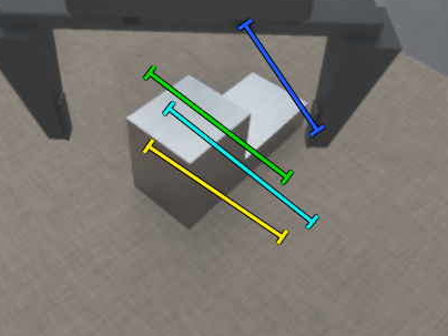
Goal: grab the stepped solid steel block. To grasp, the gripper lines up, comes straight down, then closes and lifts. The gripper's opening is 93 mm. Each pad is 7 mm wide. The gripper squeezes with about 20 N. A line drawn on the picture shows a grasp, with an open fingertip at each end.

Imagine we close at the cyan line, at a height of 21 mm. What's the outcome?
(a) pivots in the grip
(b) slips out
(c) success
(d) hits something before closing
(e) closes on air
c
